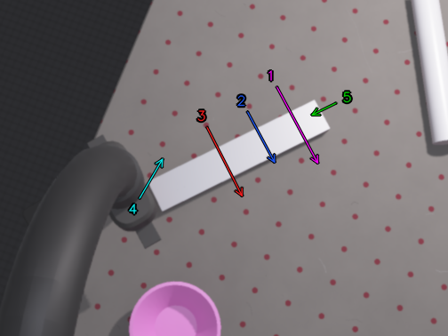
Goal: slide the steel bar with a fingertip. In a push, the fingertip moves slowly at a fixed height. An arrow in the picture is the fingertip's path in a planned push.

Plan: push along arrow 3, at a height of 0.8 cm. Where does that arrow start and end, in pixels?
From (206, 127) to (242, 195)

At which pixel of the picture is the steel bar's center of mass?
(239, 156)

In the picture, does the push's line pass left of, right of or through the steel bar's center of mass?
Left of it

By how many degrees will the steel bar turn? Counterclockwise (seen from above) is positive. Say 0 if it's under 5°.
33
